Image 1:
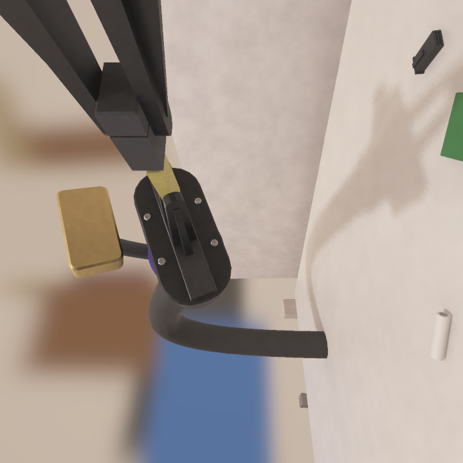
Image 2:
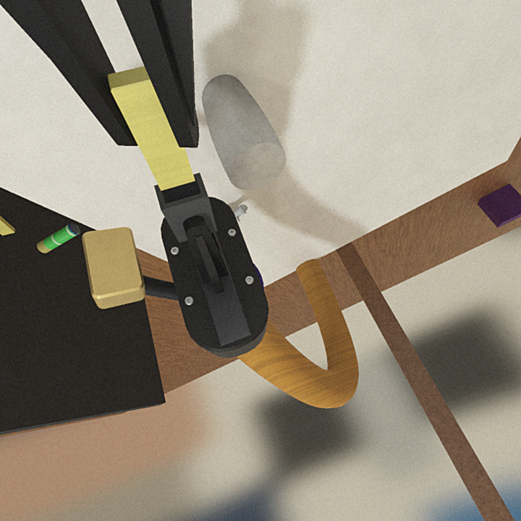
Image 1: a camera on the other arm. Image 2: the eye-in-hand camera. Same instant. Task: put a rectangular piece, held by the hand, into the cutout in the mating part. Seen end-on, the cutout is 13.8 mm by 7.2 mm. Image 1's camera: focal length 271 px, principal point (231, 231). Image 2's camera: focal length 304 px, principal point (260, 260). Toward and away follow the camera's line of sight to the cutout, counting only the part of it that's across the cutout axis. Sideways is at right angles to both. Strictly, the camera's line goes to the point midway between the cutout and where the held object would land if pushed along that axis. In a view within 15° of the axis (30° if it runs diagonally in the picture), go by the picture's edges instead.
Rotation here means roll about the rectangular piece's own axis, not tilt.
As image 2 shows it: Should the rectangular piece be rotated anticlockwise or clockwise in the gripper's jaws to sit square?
clockwise
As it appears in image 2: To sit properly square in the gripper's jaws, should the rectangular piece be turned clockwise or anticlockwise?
clockwise
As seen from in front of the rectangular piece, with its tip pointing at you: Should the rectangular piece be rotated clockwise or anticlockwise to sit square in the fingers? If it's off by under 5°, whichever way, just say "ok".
anticlockwise
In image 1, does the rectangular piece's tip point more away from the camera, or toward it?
toward
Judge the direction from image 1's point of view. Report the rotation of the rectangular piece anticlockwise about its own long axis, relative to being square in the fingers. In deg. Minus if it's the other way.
-21
